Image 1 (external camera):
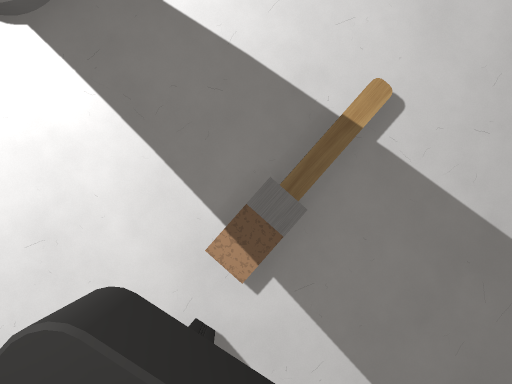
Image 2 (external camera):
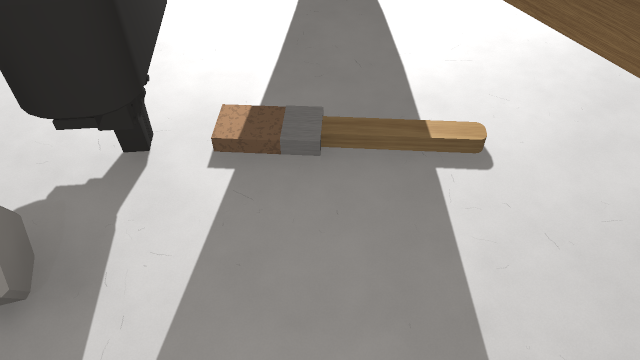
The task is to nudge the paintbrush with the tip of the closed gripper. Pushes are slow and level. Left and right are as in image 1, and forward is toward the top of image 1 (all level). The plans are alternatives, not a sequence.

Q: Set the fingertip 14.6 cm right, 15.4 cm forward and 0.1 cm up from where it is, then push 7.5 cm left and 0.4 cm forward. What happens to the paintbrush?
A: It slides, and turns counterclockwise by about 35° (seen from above).

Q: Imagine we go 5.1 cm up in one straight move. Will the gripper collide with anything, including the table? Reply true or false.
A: false

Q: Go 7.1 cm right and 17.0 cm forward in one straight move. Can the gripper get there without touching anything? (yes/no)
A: no

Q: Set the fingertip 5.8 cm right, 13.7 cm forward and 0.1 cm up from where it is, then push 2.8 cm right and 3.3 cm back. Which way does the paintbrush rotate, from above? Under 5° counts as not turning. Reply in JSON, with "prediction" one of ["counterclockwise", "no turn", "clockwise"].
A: {"prediction": "clockwise"}

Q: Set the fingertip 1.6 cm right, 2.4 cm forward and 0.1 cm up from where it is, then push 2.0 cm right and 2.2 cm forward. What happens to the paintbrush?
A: It slides along with almost no turn.

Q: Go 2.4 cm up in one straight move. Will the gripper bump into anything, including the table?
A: No.

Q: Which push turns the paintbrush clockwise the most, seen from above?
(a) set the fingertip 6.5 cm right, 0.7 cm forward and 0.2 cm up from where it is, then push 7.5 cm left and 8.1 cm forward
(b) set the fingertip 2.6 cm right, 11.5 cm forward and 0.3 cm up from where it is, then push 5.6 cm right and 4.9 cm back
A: (a)

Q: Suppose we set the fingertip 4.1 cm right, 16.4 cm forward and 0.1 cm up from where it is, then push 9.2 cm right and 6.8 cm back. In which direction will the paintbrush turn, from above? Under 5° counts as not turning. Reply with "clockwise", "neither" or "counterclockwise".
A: clockwise

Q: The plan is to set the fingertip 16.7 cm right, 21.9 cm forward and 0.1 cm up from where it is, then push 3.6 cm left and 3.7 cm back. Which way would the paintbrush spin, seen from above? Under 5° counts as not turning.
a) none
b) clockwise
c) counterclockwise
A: a

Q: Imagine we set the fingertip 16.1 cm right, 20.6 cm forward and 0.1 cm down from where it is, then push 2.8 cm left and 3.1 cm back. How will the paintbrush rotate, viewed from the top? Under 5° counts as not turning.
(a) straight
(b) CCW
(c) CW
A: a
